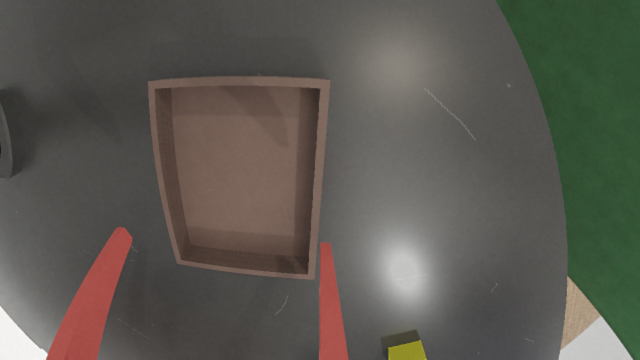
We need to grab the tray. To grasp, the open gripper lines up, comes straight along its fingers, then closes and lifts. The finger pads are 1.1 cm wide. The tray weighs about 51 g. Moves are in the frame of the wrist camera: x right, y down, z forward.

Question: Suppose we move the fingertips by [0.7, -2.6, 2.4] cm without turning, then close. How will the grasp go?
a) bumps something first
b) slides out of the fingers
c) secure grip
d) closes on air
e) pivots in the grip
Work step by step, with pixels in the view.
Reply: Open fingertips: [159, 184] and [333, 188]
Their height above the table: 1.1 cm
Way in: clear.
The fingers overlap it by 1.2 cm from their tips.
Width at the pads: 8.9 cm
Once gripped, the pads press on it head-on.
Weight: about 51 g
Center of mass: [239, 180]
The pads can hold that.
Answer: c

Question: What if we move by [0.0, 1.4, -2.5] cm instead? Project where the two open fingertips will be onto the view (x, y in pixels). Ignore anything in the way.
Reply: [101, 271] and [320, 301]

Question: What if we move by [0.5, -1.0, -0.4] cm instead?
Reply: [129, 216] and [332, 228]

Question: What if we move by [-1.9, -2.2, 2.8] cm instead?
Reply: [132, 189] and [285, 195]
